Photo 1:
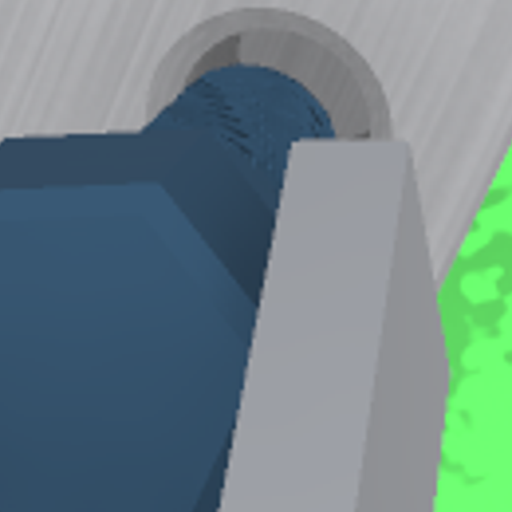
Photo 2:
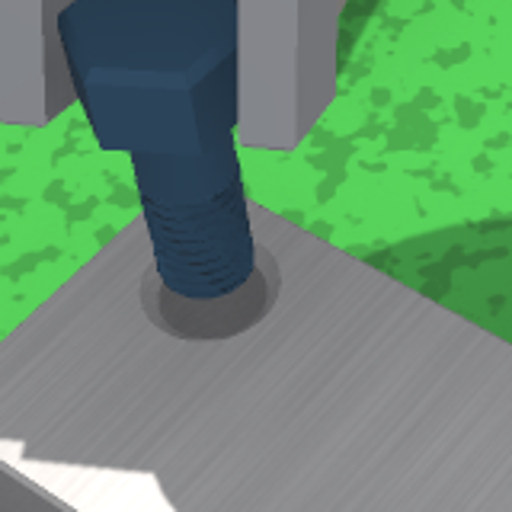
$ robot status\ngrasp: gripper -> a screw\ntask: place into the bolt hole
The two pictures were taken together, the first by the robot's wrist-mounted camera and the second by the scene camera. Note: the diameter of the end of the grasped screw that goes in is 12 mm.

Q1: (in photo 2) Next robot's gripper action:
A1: It's lined up and straight, so slide it straight in.
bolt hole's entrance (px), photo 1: (269, 129)
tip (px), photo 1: (252, 145)
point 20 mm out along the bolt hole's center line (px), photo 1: (200, 217)
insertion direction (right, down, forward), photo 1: [0.00, -0.35, 0.94]
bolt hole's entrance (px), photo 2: (210, 285)
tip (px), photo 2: (207, 263)
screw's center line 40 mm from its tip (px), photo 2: (154, 17)
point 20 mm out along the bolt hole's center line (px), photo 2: (185, 175)
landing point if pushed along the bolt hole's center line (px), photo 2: (212, 285)
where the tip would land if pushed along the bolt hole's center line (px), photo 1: (266, 128)
